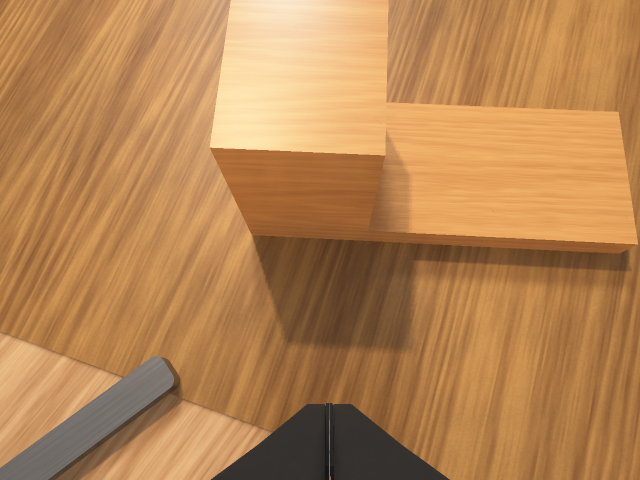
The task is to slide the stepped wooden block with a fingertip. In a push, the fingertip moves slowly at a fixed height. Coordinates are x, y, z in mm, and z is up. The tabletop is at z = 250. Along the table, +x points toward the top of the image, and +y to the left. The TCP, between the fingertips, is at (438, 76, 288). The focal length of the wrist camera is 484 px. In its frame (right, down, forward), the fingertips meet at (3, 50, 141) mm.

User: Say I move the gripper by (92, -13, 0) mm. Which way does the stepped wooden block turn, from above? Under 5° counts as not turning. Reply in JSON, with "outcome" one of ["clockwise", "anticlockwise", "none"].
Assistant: {"outcome": "none"}

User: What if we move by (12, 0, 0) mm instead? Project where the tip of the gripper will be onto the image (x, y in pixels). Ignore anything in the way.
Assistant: (329, 370)

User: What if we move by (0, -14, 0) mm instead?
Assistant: (378, 412)

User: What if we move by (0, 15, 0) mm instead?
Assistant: (278, 412)
